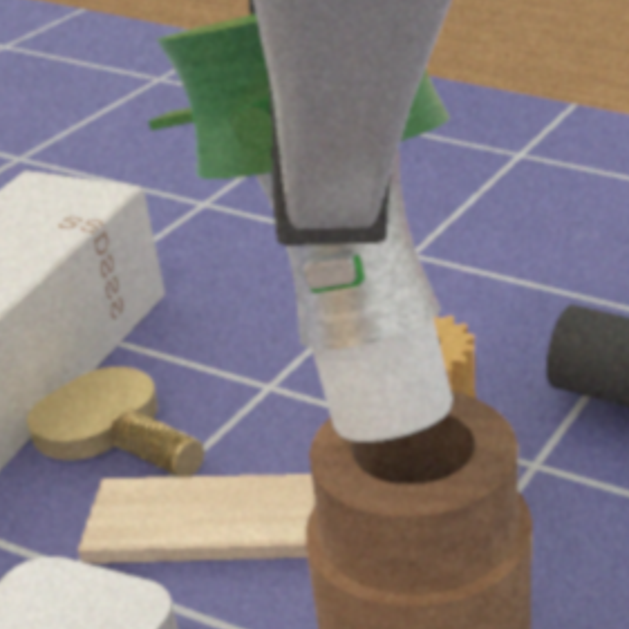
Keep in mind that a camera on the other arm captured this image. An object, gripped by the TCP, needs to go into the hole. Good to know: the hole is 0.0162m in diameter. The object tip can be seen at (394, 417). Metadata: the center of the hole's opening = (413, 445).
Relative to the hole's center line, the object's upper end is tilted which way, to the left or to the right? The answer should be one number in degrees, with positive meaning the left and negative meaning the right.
10
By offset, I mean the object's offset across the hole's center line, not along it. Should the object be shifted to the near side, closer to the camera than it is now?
Yes
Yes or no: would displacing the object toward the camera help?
Yes
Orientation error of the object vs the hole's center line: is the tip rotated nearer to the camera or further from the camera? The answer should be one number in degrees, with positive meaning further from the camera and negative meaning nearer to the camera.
-17
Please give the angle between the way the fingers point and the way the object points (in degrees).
31
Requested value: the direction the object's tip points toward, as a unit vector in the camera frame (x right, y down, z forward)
[0.19, 0.90, 0.40]
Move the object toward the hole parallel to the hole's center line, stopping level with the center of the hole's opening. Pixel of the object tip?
(396, 435)
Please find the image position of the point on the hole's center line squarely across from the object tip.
(412, 427)
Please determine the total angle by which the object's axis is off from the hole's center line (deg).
19
